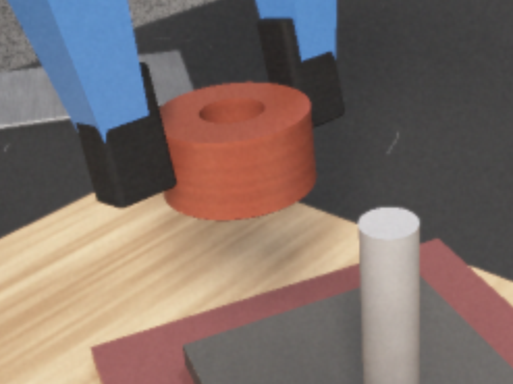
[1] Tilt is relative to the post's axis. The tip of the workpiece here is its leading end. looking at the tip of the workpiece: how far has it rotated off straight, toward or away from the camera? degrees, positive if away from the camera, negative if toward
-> -2°
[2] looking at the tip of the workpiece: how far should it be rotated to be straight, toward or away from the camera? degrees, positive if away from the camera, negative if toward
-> +2°
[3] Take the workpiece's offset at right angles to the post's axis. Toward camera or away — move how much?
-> 12.8 mm toward the camera.
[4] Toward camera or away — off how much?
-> 12.8 mm away from the camera.
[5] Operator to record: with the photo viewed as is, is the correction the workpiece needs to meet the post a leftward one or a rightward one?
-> Rightward
